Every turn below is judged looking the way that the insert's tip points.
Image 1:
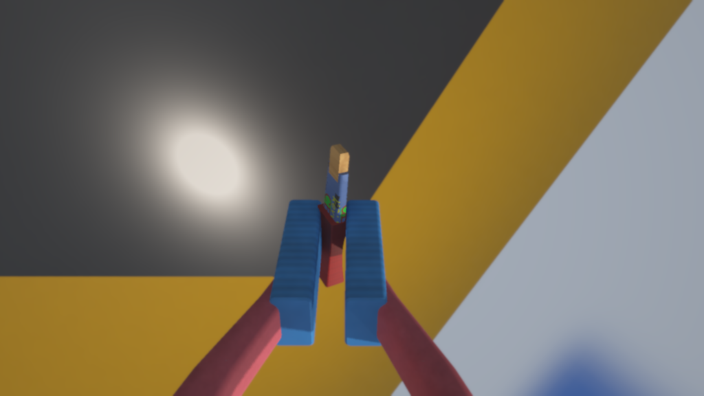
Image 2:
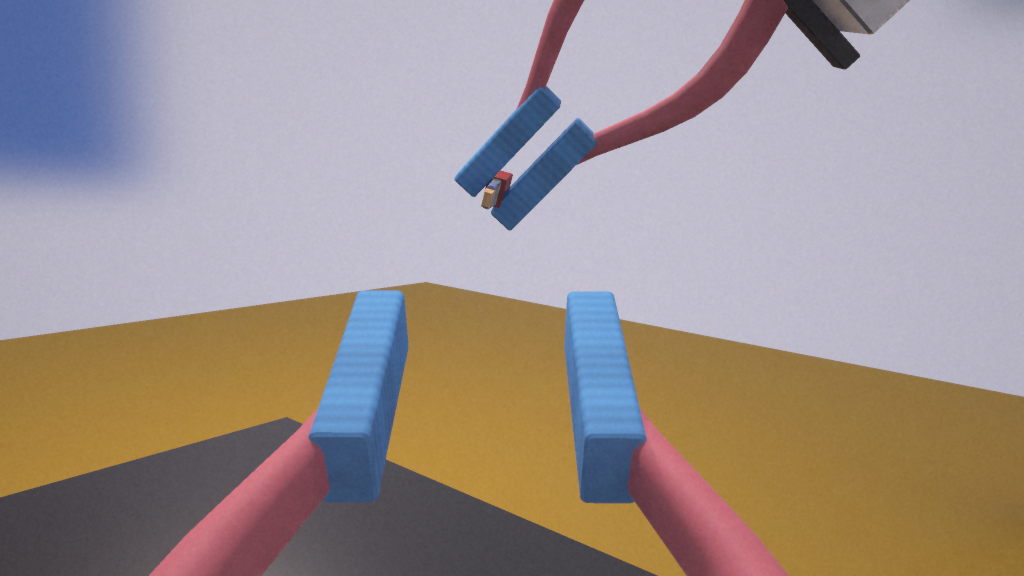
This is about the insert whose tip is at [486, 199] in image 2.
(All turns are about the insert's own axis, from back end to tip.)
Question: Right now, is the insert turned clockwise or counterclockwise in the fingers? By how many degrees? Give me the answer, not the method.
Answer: Clockwise, 29°
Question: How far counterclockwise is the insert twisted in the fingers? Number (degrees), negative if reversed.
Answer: -29
